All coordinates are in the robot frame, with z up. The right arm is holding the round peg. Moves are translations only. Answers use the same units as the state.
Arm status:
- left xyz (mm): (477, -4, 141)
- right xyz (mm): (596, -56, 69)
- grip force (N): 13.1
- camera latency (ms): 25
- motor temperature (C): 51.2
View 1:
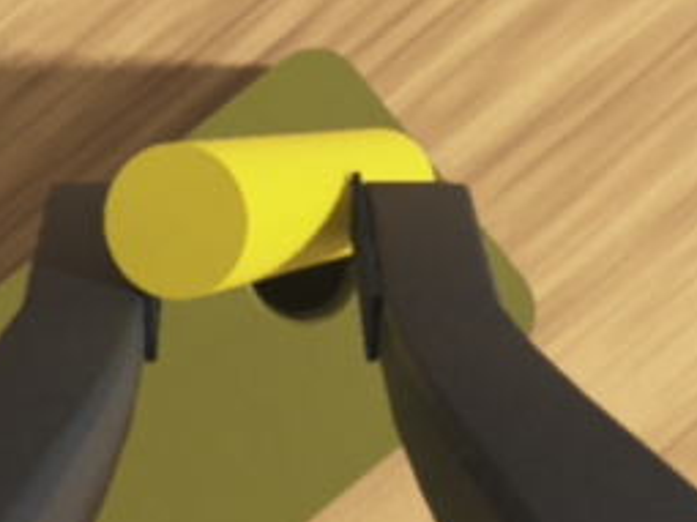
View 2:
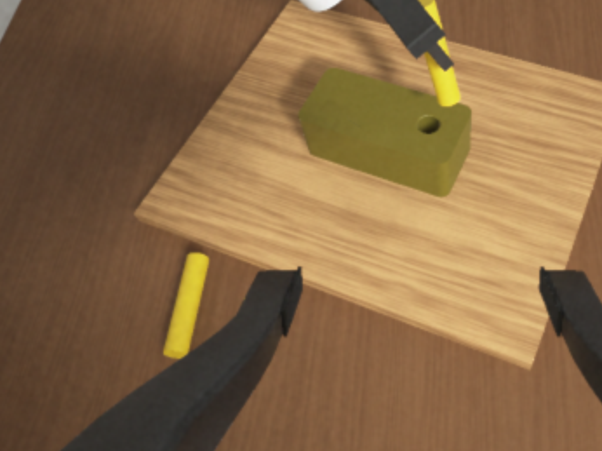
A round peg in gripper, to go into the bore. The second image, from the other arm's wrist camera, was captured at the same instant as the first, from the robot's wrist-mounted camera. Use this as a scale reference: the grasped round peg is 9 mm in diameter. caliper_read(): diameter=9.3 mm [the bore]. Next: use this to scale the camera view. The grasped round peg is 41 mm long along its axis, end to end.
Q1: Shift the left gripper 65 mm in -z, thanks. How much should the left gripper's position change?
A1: (0, 0, -65)
